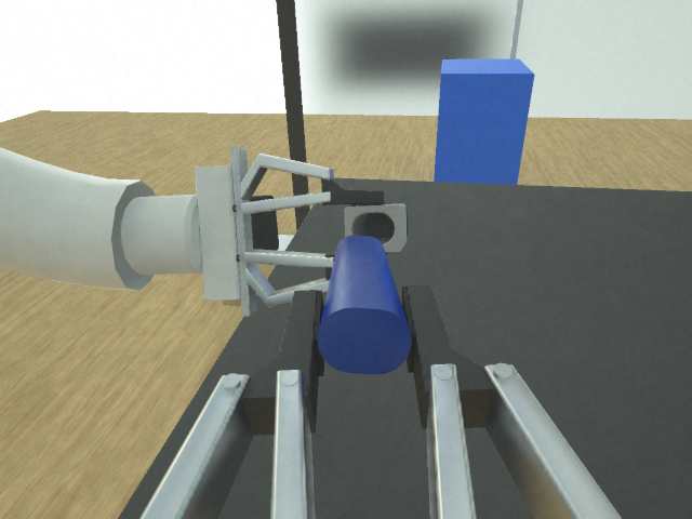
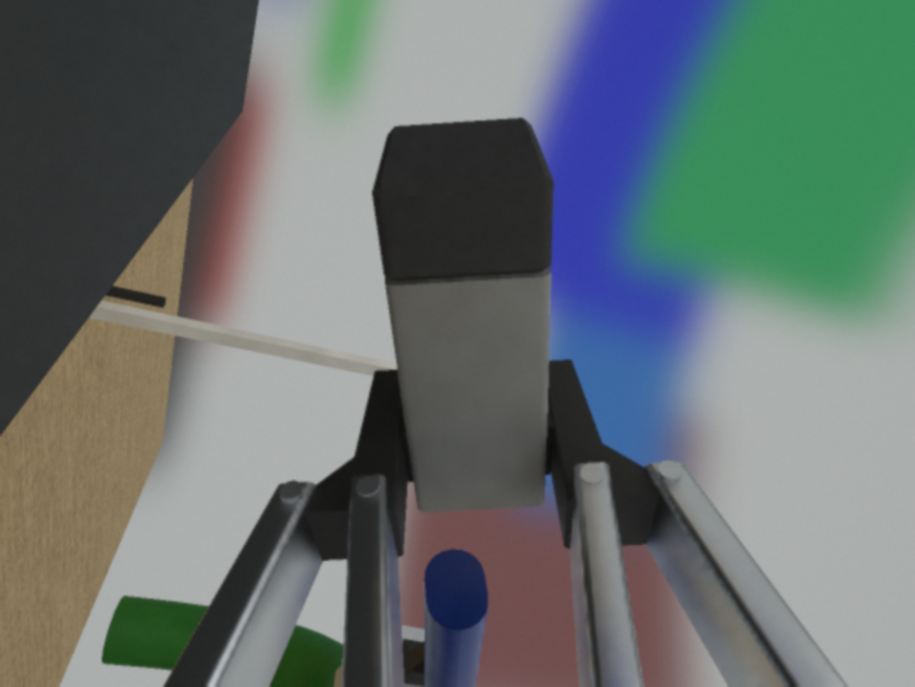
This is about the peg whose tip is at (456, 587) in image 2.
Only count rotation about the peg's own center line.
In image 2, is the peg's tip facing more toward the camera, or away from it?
Toward

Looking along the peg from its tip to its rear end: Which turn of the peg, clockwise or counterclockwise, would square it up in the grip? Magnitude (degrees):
Clockwise, 6.4 deg
